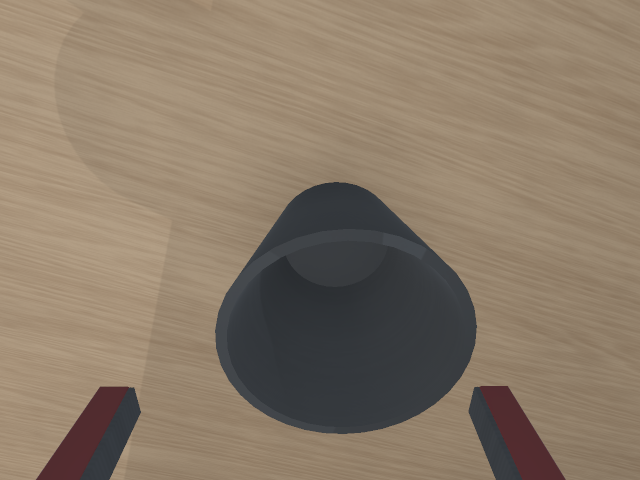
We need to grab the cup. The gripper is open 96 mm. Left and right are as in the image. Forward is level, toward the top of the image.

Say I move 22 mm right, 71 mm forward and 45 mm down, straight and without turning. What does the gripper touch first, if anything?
Nothing
